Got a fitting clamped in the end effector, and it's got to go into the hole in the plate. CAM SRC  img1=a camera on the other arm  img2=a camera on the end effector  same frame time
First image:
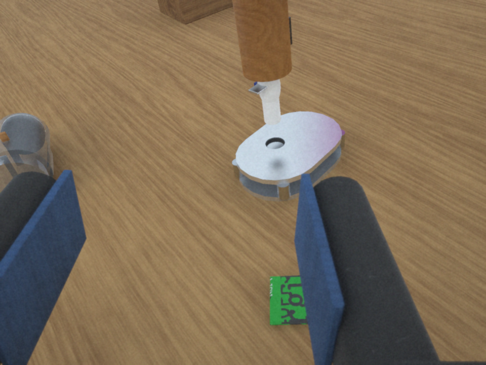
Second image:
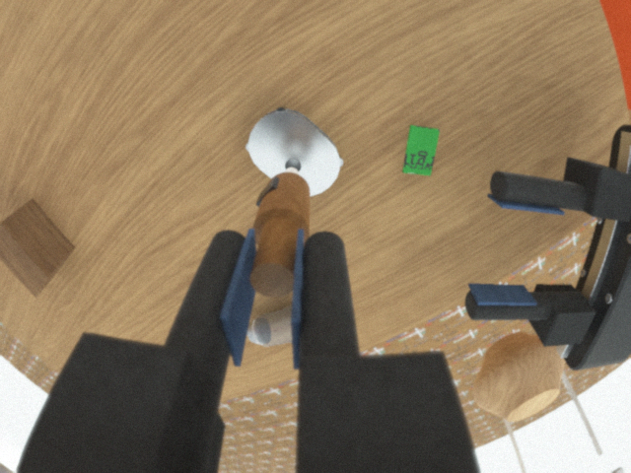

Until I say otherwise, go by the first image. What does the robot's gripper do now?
It's lined up and straight, so slide it straight in.
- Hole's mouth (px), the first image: [275, 143]
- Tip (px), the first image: [272, 120]
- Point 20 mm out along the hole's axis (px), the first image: [270, 102]
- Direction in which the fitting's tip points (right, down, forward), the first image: [0.13, 0.75, 0.65]
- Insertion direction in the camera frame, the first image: [0.13, 0.75, 0.65]
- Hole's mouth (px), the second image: [293, 166]
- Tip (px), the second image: [291, 174]
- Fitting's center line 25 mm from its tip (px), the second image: [287, 194]
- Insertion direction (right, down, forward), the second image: [-0.01, -0.53, 0.85]
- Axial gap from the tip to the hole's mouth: 11.6 mm
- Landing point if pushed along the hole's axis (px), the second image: [293, 166]
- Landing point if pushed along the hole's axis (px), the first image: [275, 143]
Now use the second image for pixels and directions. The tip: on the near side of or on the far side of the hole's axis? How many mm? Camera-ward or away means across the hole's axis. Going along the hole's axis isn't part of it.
0.0 mm
